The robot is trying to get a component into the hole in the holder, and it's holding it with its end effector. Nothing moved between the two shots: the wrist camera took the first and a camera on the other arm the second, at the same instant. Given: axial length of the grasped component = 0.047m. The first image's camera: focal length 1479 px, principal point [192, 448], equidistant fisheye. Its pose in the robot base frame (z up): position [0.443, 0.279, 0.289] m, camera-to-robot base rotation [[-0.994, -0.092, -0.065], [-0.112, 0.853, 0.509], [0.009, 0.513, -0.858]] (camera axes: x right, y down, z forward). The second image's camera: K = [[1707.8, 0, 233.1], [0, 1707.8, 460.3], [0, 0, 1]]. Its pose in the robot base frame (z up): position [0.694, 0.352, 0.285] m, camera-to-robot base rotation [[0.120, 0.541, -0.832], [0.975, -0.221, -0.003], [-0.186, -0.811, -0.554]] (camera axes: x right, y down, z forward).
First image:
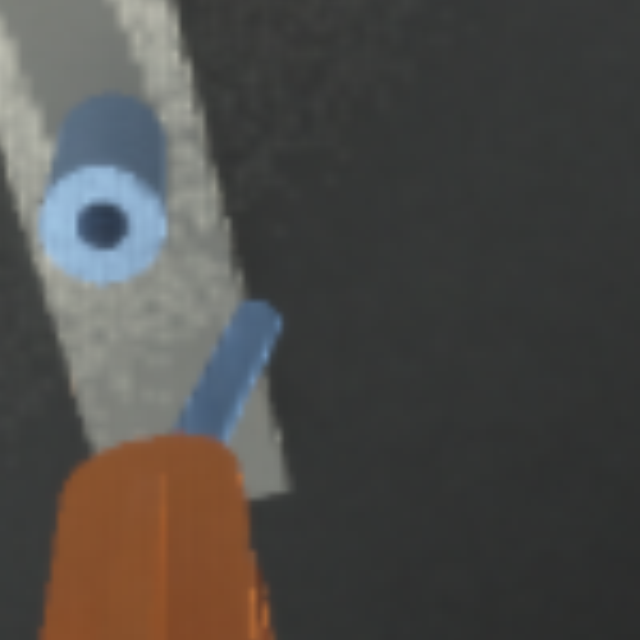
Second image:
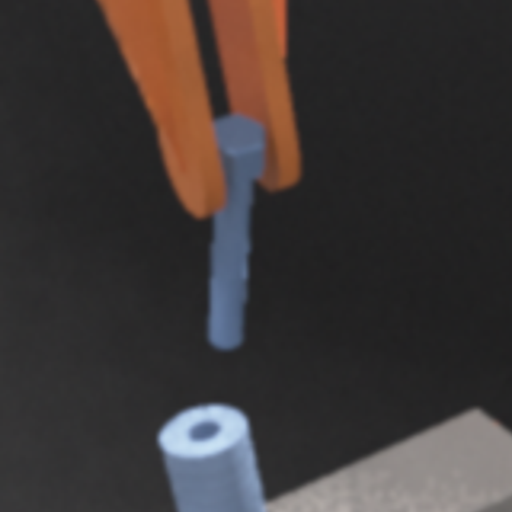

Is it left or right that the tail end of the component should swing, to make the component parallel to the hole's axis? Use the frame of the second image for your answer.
Left
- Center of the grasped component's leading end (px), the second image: [225, 337]
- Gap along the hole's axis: 0.63 cm
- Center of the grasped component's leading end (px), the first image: [257, 320]
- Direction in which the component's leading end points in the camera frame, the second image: [-0.04, 0.64, 0.77]
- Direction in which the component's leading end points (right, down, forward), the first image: [0.30, -0.61, 0.73]
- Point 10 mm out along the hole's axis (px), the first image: [98, 259]
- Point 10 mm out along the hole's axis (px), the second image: [191, 382]
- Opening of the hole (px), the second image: [203, 431]
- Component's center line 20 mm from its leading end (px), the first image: [206, 422]
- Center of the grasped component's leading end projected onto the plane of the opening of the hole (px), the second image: [232, 366]
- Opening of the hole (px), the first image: [102, 225]
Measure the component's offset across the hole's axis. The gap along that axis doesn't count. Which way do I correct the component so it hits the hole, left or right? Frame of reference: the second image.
left
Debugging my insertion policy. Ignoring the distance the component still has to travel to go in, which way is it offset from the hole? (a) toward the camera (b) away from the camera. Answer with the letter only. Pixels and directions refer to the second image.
b
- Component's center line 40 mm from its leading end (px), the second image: [234, 165]
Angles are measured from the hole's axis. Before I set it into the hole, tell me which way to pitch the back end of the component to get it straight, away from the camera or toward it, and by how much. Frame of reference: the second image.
Away from the camera by 17.5°
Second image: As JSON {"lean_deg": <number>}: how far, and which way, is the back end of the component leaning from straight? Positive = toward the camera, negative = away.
{"lean_deg": 17.5}
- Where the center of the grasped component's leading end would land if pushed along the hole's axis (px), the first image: [254, 298]
